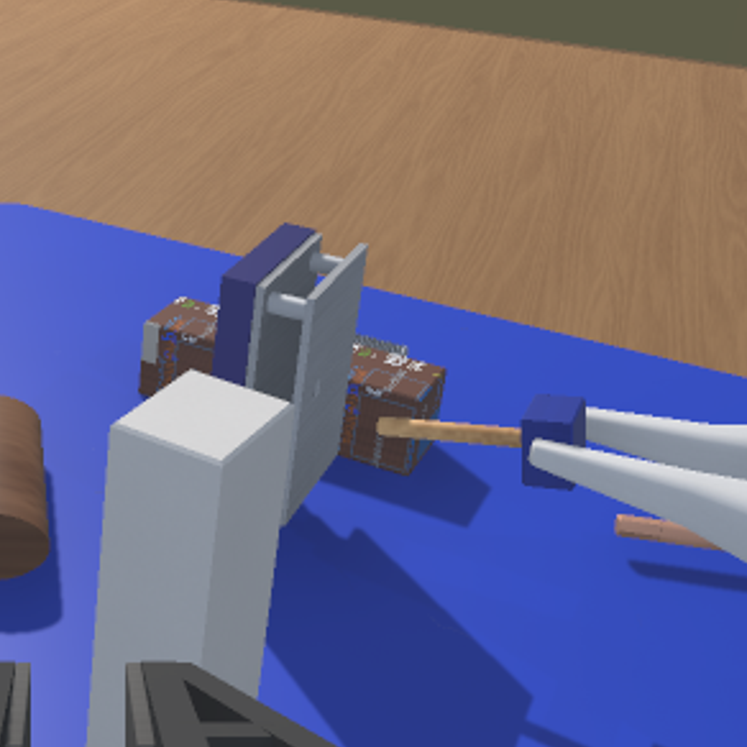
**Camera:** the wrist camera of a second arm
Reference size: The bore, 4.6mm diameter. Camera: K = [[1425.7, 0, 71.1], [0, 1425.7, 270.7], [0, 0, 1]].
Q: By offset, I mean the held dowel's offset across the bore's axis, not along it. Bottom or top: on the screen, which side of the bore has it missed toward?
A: bottom
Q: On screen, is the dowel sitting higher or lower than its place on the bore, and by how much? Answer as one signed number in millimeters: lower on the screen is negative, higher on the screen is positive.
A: -4.3 mm
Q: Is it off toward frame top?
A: No
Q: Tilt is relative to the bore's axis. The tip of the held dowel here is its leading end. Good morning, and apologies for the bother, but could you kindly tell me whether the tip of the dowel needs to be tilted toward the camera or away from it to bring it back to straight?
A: Toward
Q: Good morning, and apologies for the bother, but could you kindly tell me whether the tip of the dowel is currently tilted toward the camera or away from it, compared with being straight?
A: Away
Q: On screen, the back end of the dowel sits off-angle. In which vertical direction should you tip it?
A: Down
